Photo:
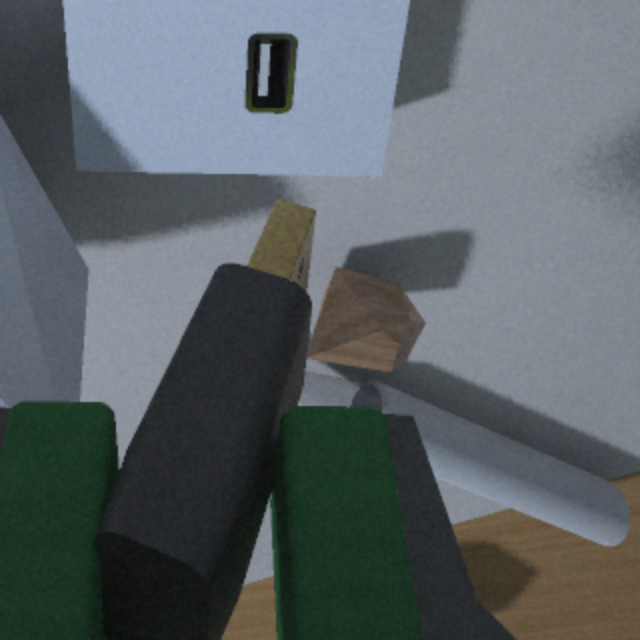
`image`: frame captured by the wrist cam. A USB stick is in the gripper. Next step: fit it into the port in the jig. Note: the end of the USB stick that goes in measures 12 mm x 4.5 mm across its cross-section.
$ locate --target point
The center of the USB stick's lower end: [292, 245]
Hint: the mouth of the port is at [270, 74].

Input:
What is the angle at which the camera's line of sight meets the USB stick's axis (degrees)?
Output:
44°
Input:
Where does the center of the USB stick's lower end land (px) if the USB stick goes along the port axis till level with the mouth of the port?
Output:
[274, 71]
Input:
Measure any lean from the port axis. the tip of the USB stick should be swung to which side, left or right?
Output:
left
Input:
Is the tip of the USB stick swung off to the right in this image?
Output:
Yes.
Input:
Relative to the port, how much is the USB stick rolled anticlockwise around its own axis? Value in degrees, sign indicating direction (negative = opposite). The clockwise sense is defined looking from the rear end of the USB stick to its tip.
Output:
0
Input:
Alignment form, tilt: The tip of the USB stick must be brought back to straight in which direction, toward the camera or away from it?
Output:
The tip must be brought back 9° toward the camera.
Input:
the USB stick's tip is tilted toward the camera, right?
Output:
no
